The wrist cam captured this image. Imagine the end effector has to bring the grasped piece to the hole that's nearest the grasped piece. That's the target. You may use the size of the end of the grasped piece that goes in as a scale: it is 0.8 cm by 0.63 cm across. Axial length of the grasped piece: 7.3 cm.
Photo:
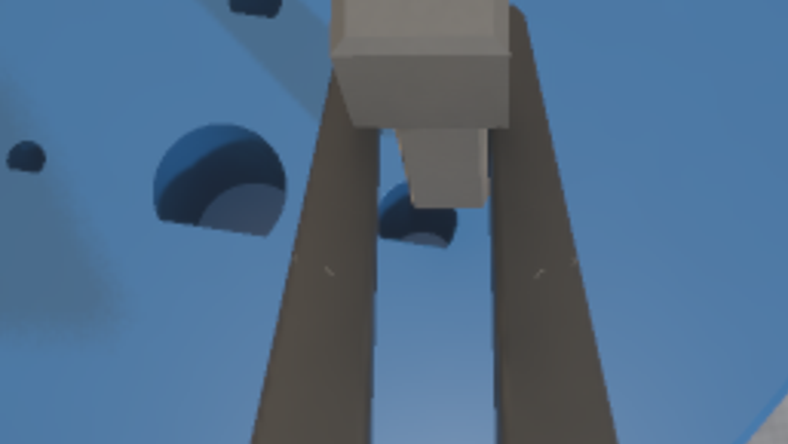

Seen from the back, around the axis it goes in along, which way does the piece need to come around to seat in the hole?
Clockwise

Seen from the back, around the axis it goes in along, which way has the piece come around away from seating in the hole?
Counterclockwise

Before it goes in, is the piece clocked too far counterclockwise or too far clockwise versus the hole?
counterclockwise

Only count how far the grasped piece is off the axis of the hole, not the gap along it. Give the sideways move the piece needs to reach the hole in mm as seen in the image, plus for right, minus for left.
-3.5 mm

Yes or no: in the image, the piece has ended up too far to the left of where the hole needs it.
No

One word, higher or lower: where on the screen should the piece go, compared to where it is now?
lower

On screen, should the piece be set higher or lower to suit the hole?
lower

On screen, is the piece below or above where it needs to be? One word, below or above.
above
